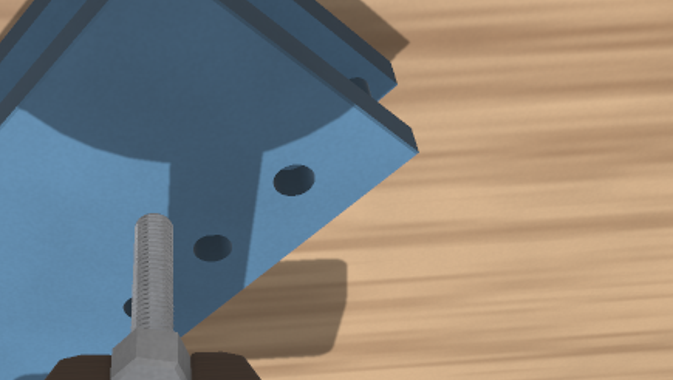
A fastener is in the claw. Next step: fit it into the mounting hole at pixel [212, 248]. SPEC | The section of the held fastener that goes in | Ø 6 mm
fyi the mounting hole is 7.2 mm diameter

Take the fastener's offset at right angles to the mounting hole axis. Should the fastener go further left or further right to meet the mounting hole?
right
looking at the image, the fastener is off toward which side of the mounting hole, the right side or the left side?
the left side
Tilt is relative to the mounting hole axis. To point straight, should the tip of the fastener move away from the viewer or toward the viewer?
toward
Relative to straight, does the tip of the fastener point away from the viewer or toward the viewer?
away
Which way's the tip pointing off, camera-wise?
Away from the camera.
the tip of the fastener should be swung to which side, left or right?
left
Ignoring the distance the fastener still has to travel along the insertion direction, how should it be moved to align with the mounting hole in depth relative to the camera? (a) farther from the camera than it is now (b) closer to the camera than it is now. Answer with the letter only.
a
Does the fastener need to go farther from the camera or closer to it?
Farther from the camera, by 22.5 mm.
